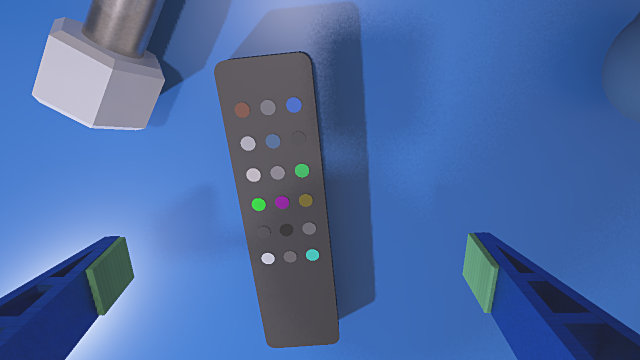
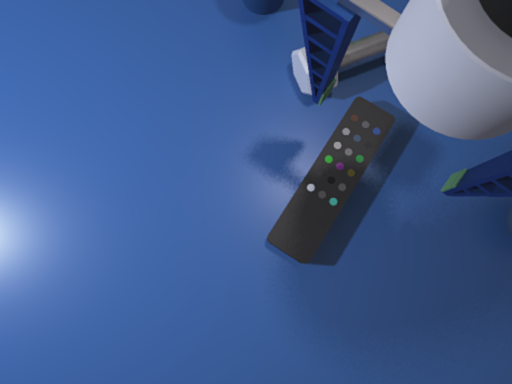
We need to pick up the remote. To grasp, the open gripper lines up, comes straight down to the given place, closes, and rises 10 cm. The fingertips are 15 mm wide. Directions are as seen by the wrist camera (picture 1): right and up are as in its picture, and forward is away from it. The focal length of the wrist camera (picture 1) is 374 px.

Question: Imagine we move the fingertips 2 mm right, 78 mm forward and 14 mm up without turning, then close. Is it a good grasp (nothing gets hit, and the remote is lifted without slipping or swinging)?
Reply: Yes.
